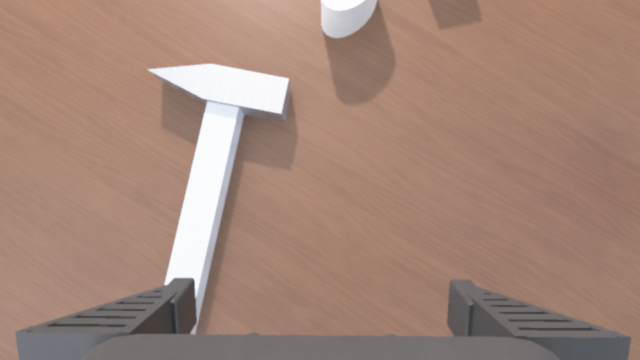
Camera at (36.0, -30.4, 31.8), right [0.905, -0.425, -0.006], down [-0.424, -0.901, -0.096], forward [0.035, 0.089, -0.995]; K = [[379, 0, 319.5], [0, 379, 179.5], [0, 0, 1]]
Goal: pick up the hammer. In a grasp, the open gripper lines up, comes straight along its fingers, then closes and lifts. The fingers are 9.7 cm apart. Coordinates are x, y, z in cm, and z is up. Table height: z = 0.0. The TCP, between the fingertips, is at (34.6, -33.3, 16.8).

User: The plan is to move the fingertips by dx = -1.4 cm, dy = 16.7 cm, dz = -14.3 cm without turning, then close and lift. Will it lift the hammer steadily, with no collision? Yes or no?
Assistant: No

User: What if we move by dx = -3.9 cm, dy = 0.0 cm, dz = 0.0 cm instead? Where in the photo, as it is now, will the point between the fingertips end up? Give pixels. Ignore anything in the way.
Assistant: (229, 345)

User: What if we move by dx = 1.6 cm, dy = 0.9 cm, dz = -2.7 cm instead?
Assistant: (345, 255)

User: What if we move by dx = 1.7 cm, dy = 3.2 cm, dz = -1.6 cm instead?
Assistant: (325, 209)
